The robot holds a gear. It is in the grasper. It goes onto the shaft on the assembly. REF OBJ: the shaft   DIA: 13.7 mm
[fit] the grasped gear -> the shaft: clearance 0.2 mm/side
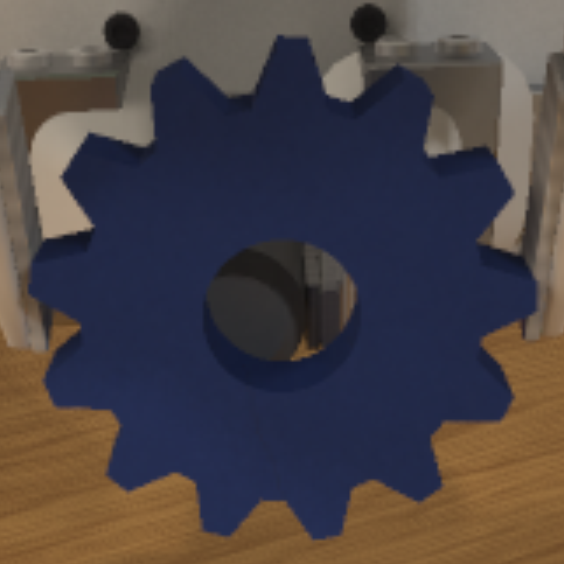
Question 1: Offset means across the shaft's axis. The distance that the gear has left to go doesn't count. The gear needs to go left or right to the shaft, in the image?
Left
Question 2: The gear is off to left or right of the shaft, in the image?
Right
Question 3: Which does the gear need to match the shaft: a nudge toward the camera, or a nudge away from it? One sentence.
It needs a nudge away from the camera.
